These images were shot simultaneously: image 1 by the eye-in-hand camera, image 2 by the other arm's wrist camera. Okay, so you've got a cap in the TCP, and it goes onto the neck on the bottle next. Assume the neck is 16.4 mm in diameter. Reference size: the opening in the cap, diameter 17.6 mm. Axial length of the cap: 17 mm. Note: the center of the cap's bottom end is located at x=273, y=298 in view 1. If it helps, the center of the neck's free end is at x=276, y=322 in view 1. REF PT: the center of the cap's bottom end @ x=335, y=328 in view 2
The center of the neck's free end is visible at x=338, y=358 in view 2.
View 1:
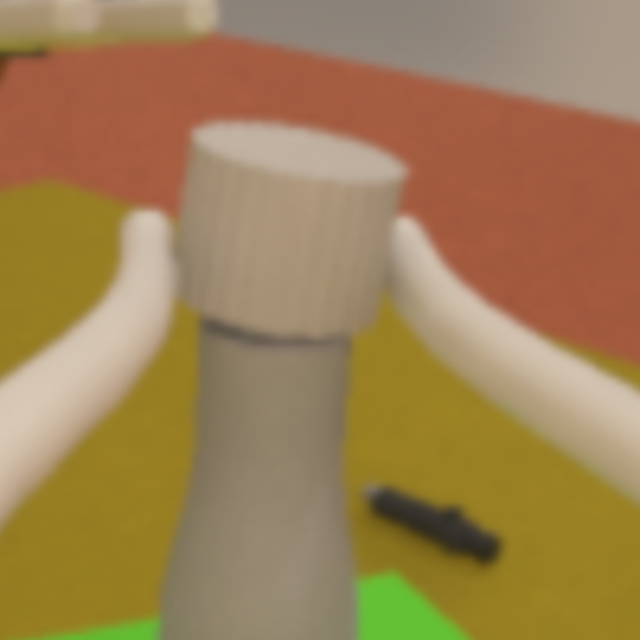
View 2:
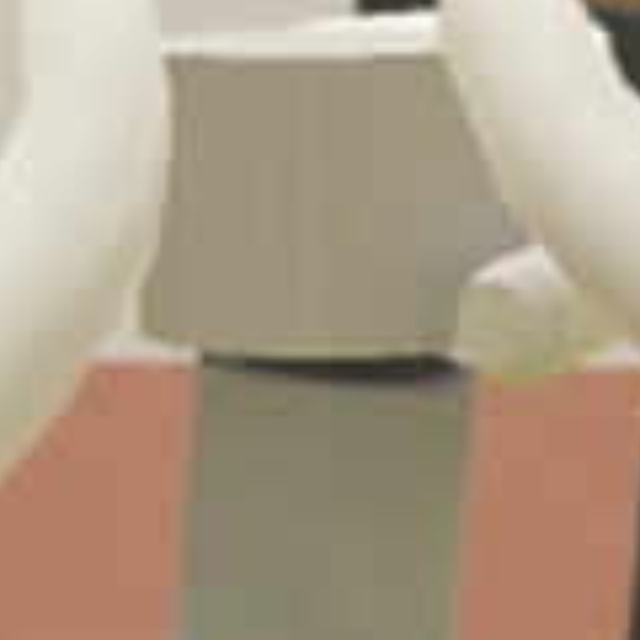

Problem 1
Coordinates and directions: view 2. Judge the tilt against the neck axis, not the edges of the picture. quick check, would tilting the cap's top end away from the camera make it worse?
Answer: yes
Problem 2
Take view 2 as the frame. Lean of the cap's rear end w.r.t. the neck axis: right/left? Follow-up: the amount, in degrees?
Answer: left, 5.9°
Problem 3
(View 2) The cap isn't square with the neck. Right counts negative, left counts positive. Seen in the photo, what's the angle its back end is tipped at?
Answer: 5.9°
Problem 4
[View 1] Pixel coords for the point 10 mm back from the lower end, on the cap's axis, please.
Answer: x=288, y=210
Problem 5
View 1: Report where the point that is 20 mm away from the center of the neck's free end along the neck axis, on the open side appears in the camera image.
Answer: x=286, y=140
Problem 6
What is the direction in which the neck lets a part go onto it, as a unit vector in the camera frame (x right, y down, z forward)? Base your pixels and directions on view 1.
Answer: [-0.04, 0.95, 0.30]
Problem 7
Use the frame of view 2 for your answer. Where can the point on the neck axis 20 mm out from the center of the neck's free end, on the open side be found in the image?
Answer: x=367, y=17
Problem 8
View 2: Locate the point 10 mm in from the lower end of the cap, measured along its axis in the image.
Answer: x=332, y=155
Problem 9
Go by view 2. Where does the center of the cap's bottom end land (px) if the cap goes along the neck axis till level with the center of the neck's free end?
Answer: x=332, y=363
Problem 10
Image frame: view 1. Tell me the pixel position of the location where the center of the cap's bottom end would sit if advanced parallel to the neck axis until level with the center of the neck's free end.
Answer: x=272, y=316
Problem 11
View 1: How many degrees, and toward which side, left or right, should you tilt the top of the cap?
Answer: 6.4 degrees, left
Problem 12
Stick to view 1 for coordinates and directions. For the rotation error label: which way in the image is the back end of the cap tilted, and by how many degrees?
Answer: Right, 6.4°
